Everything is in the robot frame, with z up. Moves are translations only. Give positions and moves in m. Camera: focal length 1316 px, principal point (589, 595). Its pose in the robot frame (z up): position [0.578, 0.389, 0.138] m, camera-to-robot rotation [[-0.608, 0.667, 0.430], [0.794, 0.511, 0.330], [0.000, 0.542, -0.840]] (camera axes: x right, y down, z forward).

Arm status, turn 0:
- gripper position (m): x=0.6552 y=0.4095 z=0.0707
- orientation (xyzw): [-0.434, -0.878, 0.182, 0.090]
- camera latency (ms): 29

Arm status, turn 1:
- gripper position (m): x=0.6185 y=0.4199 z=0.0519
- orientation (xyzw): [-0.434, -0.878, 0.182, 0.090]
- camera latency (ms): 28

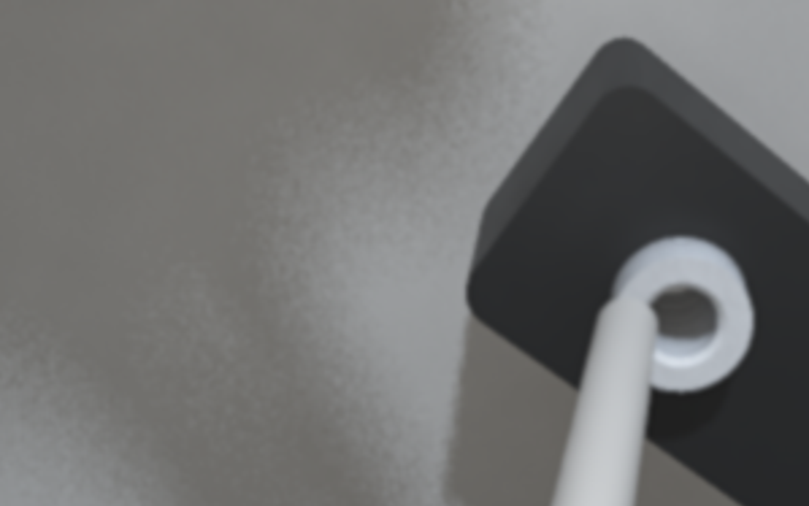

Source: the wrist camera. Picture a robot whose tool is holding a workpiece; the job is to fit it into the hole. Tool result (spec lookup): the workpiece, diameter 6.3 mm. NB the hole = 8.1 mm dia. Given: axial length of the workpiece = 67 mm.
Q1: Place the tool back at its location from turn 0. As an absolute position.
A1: x=0.6552 y=0.4095 z=0.0707

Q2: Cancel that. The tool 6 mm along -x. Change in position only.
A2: x=-0.0060 y=0.0000 z=0.0000
